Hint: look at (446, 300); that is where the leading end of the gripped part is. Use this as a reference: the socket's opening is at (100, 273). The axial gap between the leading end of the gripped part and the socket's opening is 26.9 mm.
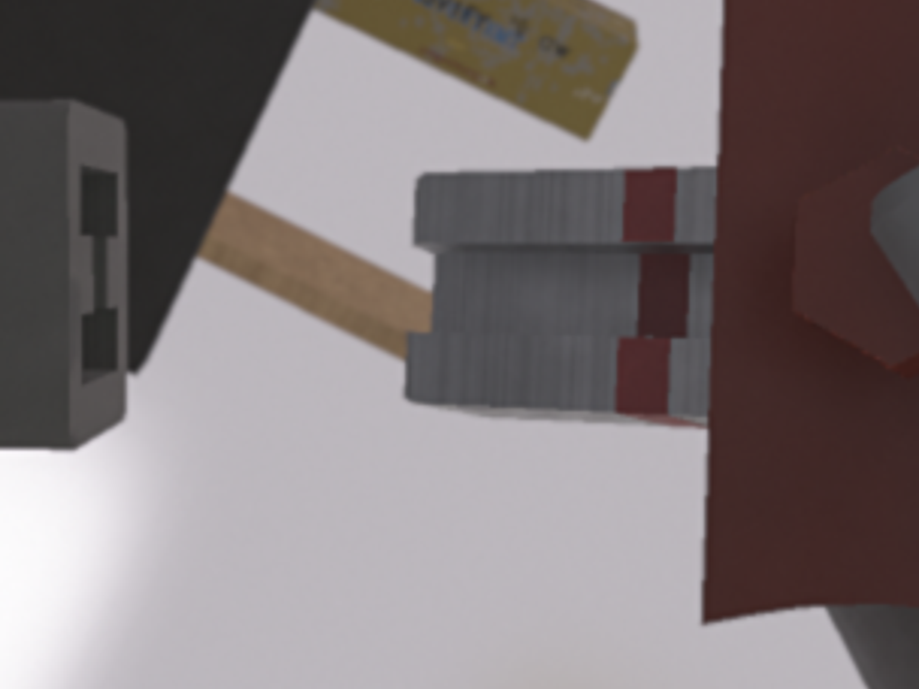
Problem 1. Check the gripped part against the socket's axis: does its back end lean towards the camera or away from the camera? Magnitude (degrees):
20 degrees towards
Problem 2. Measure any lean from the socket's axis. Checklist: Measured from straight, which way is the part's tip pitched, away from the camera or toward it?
The tip is pitched 20° away from the camera.
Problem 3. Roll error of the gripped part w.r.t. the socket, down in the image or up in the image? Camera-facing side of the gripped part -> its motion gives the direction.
Up
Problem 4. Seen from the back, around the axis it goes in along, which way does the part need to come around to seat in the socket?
Counterclockwise
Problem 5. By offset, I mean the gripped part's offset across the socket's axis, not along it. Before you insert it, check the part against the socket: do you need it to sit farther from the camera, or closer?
Farther
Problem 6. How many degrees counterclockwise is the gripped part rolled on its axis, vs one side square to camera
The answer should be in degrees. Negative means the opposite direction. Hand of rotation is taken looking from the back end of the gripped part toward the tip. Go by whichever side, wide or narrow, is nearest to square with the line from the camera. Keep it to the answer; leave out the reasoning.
-6
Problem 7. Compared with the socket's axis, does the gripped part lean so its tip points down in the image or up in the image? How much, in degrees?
1 degree up
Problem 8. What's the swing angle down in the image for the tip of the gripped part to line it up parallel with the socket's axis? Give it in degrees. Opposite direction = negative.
+1
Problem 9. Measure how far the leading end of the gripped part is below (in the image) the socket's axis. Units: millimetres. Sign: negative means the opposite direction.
+2.1
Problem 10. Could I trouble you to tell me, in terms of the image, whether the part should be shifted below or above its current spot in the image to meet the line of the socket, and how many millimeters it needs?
Above, 2.1 mm
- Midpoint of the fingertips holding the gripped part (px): (845, 267)
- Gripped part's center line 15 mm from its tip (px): (652, 303)
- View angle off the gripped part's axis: 71 degrees
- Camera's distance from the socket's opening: 14.1 cm
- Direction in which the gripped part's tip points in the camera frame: [-0.88, -0.01, 0.47]
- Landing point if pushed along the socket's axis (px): (85, 300)
